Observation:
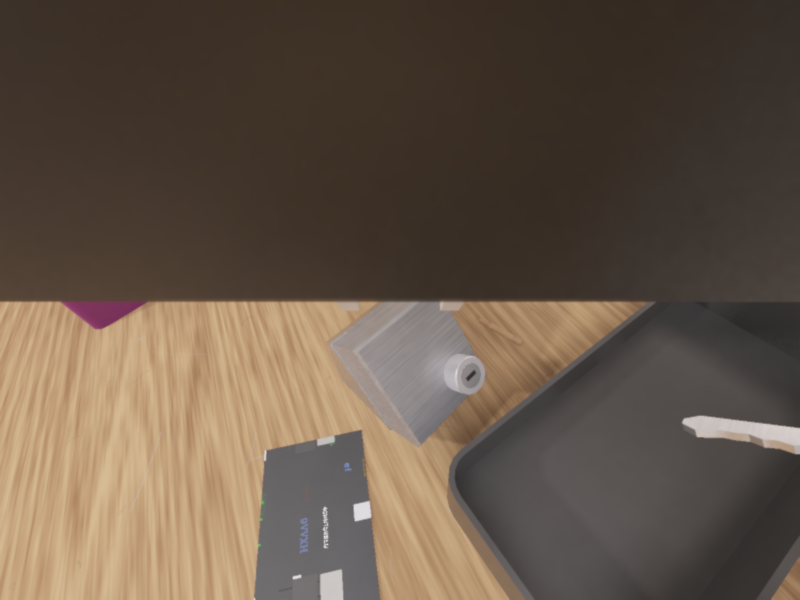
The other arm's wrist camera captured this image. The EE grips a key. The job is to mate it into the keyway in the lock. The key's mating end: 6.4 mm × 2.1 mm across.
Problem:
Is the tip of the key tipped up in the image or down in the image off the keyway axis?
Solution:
down
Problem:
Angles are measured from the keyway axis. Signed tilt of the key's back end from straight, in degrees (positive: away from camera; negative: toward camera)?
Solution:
+5°
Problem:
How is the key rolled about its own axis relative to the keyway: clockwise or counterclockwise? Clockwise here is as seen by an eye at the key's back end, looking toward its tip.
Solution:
clockwise
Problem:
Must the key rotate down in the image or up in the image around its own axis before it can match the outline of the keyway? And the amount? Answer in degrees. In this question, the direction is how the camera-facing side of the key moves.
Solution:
down, 11°
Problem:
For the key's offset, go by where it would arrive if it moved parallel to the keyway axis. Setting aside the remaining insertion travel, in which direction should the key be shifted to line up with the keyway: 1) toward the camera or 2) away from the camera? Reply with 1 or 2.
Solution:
2
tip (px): (684, 424)
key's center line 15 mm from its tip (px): (765, 436)
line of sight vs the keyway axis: 42°
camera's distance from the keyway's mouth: 17.6 cm
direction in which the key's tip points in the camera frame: [-0.58, 0.11, 0.81]
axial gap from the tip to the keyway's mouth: 87.4 mm
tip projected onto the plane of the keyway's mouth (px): (467, 369)
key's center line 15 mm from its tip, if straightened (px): (764, 444)
